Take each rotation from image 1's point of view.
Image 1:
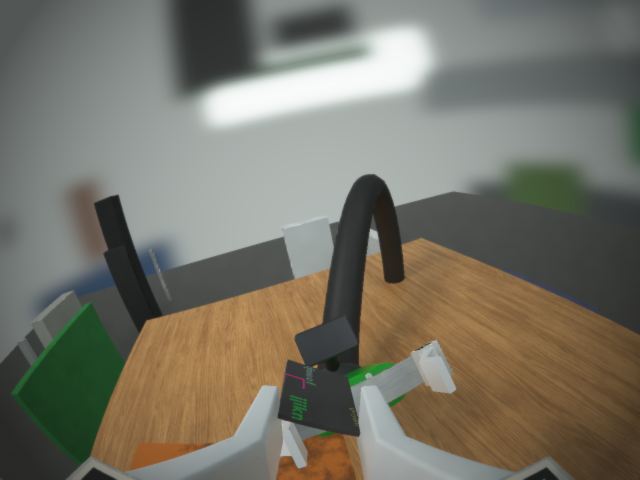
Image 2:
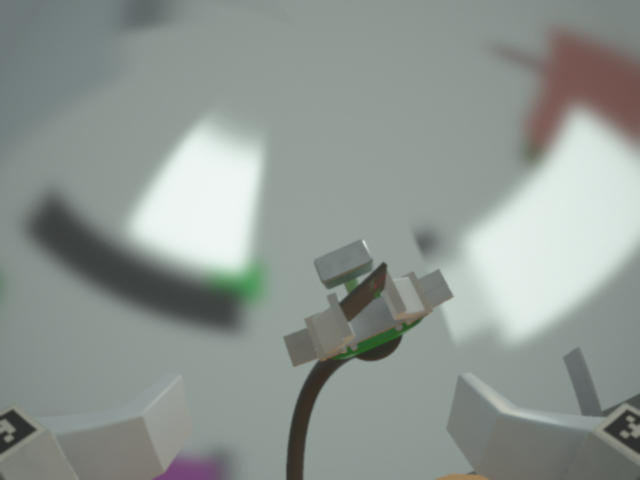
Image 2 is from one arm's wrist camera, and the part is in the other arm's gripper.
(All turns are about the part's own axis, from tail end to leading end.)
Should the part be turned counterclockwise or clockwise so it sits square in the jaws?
Counterclockwise

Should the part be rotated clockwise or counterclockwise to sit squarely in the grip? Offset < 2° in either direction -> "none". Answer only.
Counterclockwise
